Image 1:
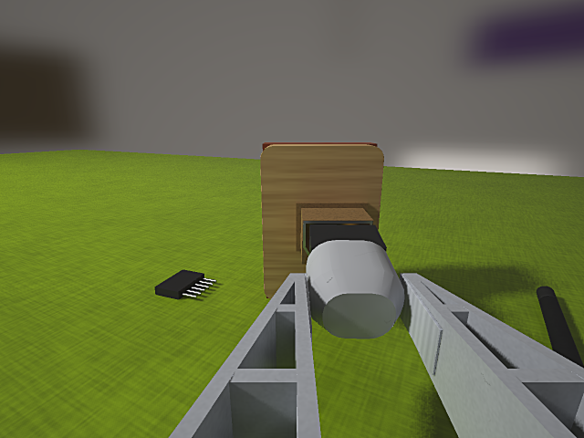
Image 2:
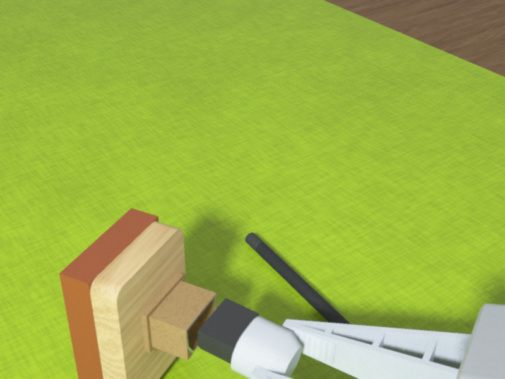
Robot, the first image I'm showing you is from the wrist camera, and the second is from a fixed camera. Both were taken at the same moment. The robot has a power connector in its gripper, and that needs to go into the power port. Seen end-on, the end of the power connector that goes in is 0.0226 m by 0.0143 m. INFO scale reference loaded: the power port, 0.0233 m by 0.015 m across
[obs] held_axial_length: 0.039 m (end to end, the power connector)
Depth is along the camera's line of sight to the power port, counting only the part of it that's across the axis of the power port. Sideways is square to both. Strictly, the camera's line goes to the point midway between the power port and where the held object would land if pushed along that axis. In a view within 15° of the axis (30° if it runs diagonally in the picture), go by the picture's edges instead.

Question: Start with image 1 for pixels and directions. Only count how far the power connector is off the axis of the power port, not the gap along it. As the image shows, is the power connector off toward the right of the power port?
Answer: Yes
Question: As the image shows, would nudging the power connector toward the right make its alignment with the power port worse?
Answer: Yes
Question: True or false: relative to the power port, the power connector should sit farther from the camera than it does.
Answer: True
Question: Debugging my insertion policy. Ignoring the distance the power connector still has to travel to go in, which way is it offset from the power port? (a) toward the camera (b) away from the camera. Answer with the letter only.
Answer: a
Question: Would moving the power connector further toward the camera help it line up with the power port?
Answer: No
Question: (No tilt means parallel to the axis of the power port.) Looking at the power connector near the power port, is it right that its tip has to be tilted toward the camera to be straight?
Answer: No
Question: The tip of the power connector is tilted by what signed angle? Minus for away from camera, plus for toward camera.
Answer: +5.5°
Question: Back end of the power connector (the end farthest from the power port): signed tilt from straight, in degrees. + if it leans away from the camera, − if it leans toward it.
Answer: 5.5°
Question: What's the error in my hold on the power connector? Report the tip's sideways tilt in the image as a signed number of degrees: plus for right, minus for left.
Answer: 4.3°
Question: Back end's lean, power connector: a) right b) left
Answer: b
